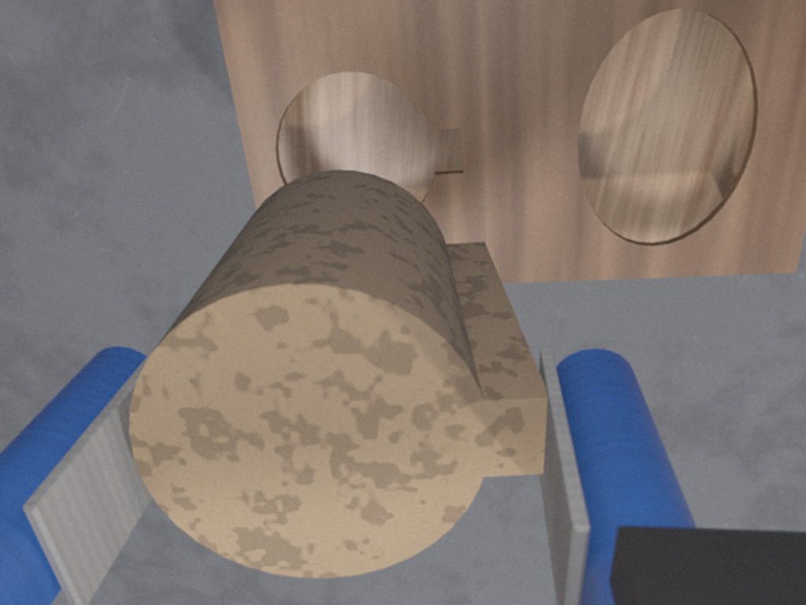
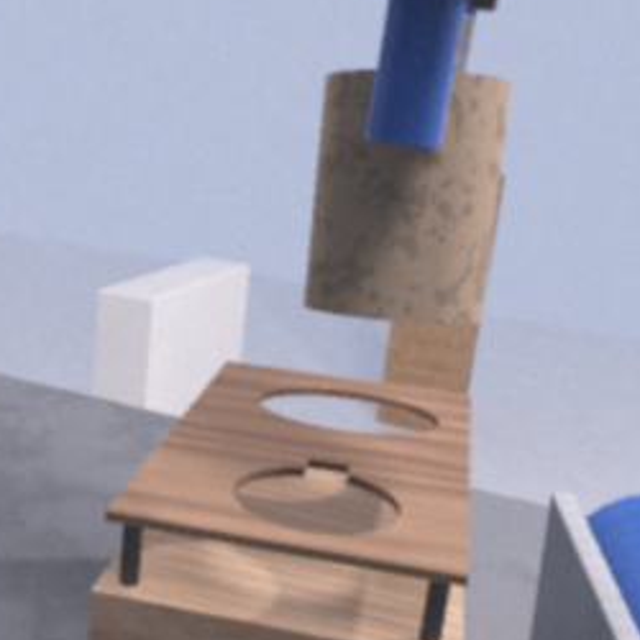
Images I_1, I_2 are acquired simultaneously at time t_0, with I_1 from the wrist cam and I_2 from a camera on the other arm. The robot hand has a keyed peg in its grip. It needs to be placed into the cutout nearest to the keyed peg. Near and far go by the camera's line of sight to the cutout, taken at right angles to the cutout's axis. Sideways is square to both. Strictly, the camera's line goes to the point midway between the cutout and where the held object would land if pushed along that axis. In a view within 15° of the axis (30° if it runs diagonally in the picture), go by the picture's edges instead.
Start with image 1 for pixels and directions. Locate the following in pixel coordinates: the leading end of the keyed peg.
(344, 275)
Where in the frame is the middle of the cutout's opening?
(355, 157)
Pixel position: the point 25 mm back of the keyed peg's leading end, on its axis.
(333, 334)
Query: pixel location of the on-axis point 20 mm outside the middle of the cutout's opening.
(339, 179)
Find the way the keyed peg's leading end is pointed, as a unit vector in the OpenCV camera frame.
[-0.01, -0.41, 0.91]
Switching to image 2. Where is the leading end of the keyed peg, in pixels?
(390, 312)
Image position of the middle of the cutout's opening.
(316, 498)
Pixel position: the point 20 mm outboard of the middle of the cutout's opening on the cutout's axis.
(325, 423)
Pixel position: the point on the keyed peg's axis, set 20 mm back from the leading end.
(400, 227)
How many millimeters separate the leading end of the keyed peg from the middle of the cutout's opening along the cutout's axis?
48 mm
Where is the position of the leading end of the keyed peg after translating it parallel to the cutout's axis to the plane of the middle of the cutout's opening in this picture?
(364, 498)
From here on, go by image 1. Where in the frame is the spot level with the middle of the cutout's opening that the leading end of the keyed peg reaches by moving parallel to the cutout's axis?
(380, 199)
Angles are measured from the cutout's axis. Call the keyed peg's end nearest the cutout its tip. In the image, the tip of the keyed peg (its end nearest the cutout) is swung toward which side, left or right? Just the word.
left
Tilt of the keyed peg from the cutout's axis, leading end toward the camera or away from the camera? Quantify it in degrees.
away, 6 degrees
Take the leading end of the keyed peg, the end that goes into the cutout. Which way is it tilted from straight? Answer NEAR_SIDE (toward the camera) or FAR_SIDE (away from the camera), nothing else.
FAR_SIDE
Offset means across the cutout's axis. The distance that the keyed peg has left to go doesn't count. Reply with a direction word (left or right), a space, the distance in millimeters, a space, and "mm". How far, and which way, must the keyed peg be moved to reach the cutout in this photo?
left 11 mm
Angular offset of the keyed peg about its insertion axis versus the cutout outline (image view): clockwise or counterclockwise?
clockwise
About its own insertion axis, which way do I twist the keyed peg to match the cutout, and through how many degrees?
Counterclockwise, through 2 degrees.
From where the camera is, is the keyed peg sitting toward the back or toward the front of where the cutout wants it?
back
